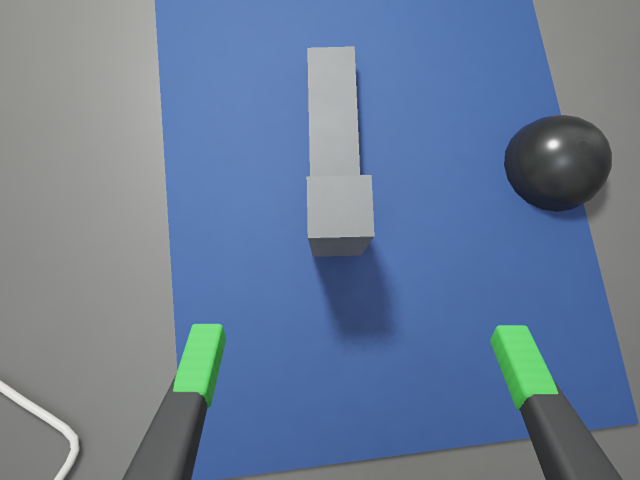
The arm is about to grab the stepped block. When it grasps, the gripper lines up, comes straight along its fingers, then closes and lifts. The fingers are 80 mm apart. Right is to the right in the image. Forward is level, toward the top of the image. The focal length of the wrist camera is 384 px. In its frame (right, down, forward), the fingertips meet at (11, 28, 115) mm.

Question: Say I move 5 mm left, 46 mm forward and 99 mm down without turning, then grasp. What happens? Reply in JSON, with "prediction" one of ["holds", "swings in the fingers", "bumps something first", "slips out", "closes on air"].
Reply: {"prediction": "holds"}
